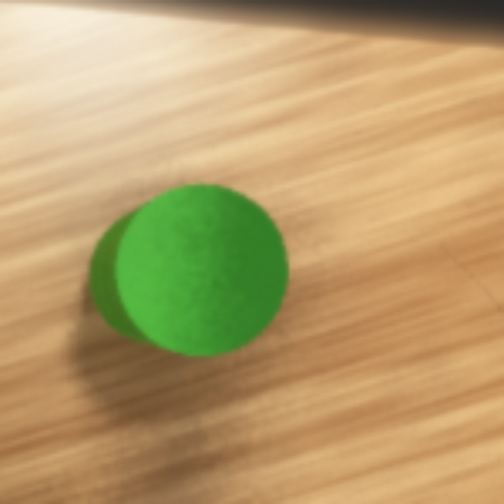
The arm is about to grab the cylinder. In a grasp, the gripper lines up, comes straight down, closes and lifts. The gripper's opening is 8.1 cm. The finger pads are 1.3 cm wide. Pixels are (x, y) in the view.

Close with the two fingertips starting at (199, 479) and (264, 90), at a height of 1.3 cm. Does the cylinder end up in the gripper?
Yes
